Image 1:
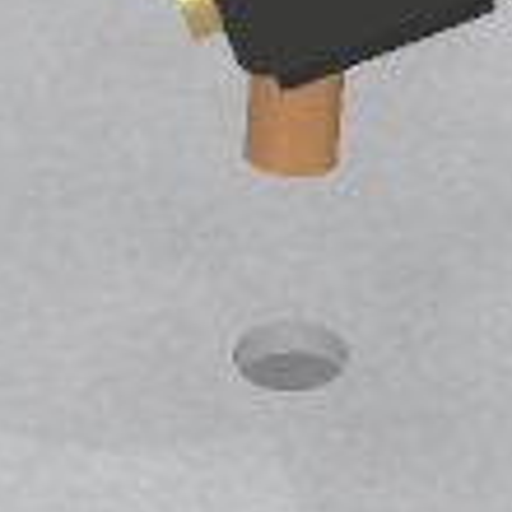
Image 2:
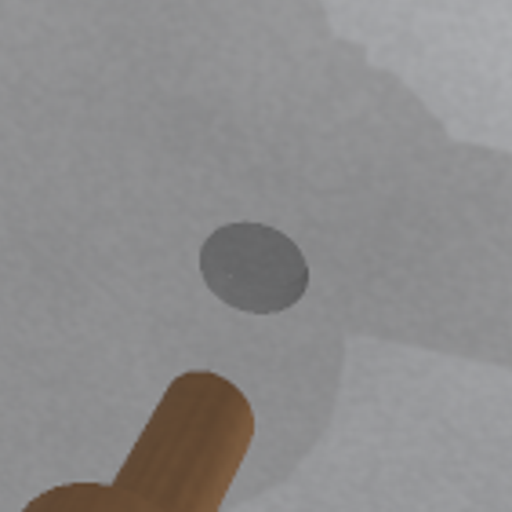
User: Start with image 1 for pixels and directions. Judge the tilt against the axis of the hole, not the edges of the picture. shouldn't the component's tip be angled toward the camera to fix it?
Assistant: no
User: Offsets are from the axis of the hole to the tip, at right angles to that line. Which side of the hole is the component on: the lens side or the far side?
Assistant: the far side
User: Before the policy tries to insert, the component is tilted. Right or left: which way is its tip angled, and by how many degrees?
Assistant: Left, 7 degrees
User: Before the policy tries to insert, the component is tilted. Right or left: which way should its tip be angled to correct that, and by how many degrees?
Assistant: Right, 7 degrees
